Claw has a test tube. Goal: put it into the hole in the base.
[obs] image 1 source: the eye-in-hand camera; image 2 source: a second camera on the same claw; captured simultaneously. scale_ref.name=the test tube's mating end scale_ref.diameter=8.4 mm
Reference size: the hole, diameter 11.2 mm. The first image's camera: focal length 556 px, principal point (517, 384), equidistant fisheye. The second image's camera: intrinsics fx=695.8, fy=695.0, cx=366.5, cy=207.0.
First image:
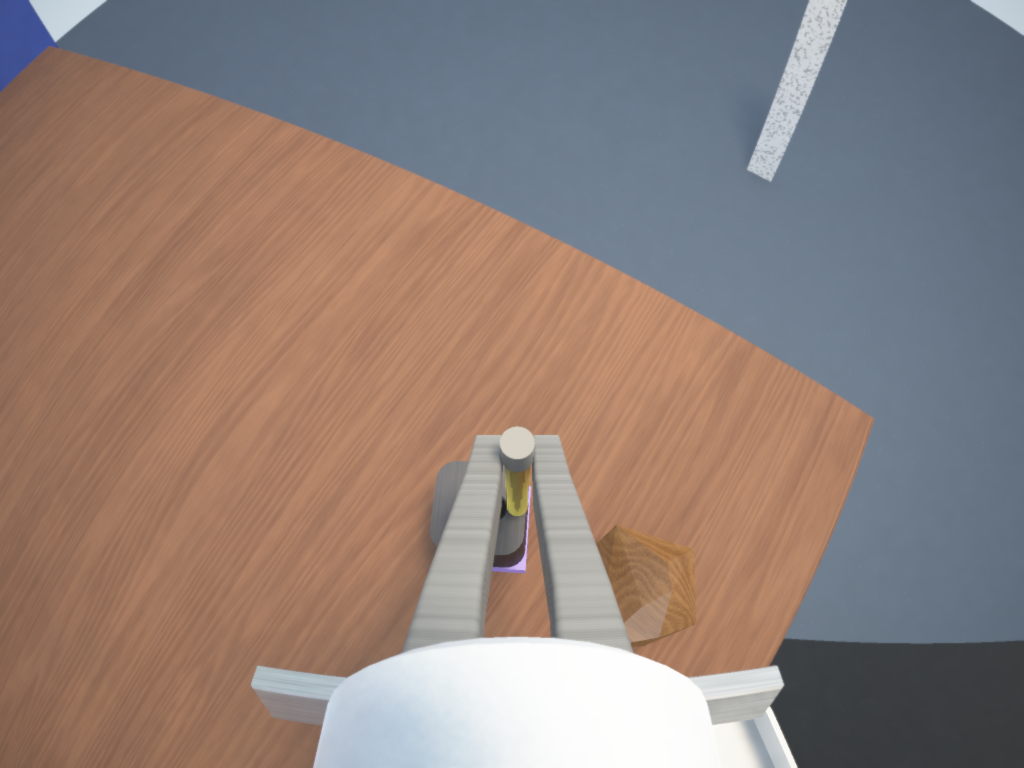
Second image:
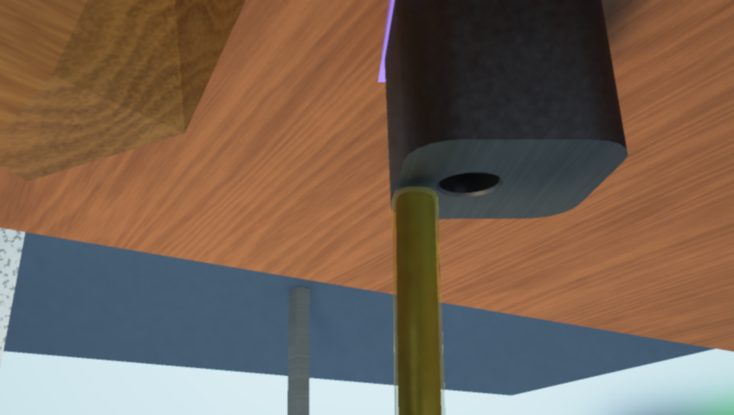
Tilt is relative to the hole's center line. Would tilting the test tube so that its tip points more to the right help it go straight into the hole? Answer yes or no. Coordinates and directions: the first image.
yes
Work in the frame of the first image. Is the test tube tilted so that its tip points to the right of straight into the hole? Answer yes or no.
no
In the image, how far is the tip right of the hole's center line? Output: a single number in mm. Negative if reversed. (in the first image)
10
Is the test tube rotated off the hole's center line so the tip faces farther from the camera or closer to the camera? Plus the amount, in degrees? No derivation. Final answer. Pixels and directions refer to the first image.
0°
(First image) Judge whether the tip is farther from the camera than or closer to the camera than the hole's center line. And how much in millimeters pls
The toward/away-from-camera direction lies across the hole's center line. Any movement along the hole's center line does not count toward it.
Closer, 2 mm
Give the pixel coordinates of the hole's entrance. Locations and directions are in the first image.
(492, 507)
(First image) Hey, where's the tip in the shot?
(517, 506)
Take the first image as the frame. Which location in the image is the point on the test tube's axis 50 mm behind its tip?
(517, 466)
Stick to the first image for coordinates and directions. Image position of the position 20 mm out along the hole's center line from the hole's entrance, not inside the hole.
(488, 493)
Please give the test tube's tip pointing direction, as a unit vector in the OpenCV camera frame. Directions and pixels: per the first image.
[0.00, 0.46, 0.89]
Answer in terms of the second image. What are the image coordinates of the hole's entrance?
(469, 185)
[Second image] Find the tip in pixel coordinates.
(415, 193)
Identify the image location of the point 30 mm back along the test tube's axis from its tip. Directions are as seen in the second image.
(418, 358)
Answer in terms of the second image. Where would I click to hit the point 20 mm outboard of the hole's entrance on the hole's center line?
(478, 290)
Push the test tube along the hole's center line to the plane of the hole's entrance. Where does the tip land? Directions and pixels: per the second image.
(414, 186)
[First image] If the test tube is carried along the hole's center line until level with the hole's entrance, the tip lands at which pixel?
(517, 507)
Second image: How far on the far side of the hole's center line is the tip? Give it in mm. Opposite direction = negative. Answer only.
-1
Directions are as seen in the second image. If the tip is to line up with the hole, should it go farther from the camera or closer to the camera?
Farther
